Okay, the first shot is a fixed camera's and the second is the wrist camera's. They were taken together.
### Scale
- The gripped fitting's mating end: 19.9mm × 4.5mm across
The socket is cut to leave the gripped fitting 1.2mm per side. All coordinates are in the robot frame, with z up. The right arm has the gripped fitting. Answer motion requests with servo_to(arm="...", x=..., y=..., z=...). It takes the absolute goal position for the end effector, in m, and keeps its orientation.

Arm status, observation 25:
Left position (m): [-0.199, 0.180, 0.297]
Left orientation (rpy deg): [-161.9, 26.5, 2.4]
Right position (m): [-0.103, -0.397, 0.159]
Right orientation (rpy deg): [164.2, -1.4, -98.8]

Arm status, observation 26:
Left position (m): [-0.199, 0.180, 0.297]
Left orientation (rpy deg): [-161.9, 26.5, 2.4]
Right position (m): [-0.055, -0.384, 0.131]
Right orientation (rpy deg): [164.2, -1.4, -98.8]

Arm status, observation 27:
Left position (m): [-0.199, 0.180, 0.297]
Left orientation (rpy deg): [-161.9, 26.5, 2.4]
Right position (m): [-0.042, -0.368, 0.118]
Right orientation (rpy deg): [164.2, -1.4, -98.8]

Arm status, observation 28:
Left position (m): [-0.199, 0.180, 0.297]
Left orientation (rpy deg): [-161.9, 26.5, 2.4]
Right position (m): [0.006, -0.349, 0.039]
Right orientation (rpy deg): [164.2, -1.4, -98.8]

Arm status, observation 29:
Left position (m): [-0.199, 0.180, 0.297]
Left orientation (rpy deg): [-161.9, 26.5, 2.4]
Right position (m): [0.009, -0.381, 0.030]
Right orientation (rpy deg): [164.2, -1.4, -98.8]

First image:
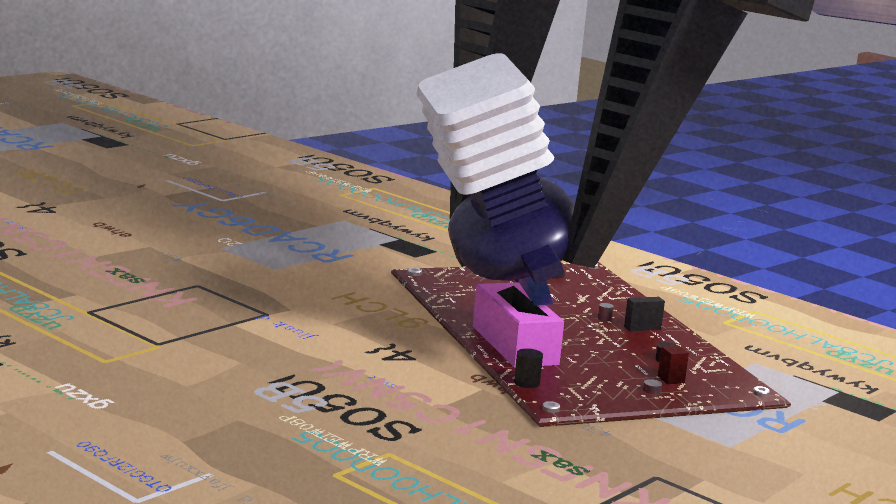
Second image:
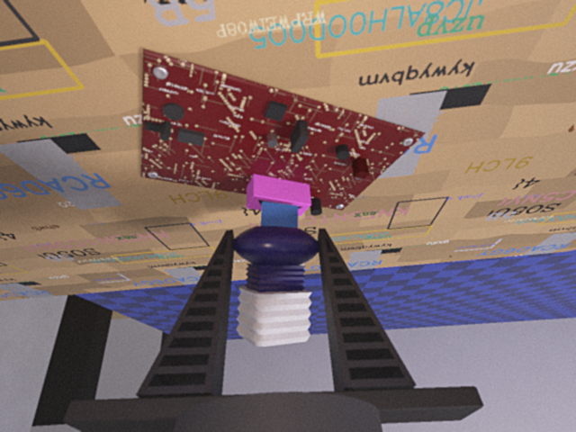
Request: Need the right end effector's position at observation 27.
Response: [-0.042, -0.368, 0.118]

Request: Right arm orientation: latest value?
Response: [164.2, -1.4, -98.8]
